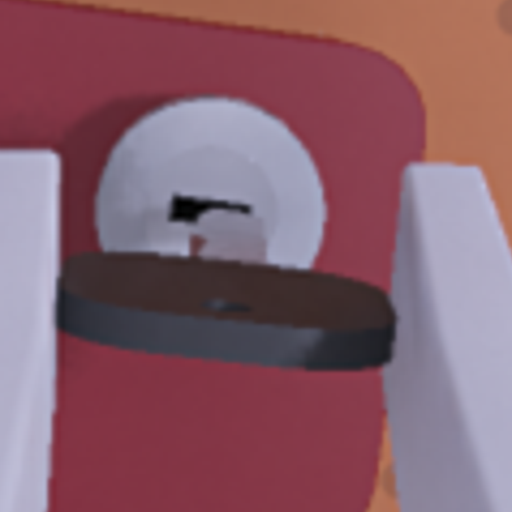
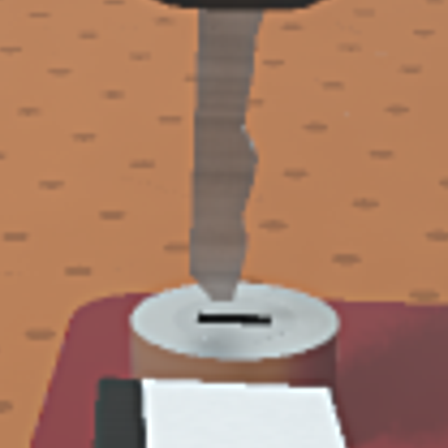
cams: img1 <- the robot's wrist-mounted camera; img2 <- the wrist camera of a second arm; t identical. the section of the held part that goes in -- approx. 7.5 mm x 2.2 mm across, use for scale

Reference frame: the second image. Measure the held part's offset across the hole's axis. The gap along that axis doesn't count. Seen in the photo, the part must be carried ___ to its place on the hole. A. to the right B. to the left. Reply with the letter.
A
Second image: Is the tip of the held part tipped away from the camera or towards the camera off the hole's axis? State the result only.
towards
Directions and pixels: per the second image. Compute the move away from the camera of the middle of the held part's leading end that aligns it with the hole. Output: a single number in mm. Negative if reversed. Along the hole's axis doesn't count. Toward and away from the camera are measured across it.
-0.5
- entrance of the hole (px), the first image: (210,212)
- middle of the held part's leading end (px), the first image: (223,220)
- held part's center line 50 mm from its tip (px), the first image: (223,318)
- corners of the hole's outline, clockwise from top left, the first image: (171,193), (252,204), (248,231), (168,220)
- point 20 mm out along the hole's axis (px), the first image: (213,233)
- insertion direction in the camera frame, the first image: [0.04, -0.06, 1.00]
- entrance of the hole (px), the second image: (234,319)
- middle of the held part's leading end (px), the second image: (222,298)
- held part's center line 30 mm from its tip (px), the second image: (234,25)
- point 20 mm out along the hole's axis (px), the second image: (239,144)
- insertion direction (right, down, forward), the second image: [0.02, 0.90, 0.44]
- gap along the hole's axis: 2.3 mm
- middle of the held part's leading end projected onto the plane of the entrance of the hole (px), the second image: (222,317)
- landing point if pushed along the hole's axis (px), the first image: (223,218)
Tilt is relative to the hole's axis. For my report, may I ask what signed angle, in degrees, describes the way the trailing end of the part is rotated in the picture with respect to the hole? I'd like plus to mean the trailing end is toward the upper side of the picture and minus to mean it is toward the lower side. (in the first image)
-3°
